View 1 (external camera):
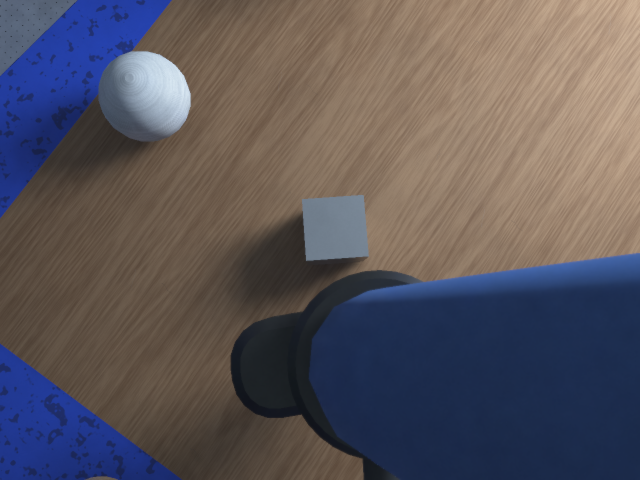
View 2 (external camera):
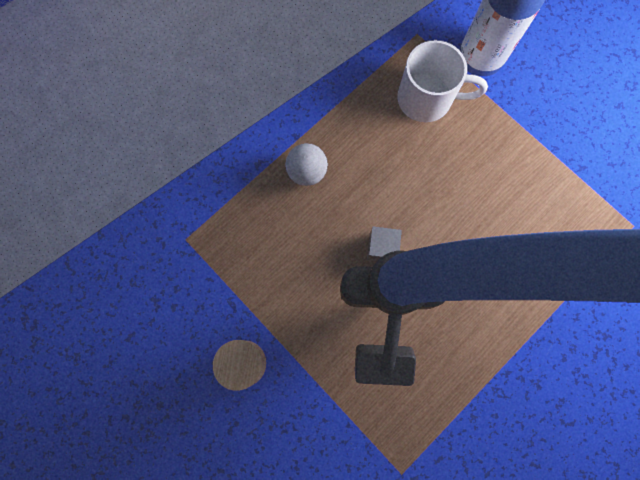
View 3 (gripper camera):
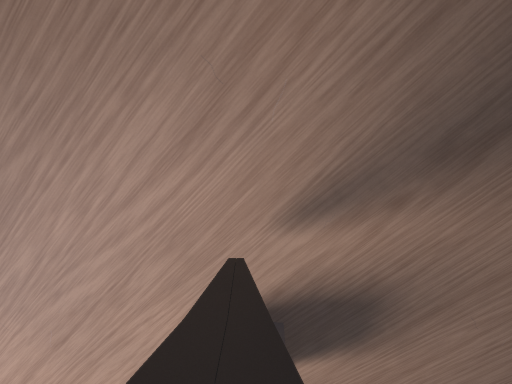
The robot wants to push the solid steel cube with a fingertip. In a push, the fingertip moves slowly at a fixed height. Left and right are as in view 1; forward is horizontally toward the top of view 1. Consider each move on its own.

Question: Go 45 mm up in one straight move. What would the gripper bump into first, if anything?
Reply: Nothing

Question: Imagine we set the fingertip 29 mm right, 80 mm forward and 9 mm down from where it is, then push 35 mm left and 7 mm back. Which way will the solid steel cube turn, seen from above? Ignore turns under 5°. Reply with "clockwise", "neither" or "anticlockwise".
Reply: anticlockwise

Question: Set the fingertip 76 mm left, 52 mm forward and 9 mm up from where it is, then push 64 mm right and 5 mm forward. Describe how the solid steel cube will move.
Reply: It slides, and turns counterclockwise by about 25° (seen from above).

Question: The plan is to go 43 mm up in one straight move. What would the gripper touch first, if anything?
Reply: Nothing

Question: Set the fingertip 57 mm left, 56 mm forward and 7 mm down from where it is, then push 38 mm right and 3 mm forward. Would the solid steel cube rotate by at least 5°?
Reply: Yes.

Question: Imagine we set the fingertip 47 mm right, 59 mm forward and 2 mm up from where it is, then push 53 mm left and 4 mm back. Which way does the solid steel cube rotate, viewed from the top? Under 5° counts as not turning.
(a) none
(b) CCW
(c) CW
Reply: c

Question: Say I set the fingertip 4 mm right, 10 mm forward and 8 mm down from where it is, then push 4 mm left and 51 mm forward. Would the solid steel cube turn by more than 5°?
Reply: Yes.
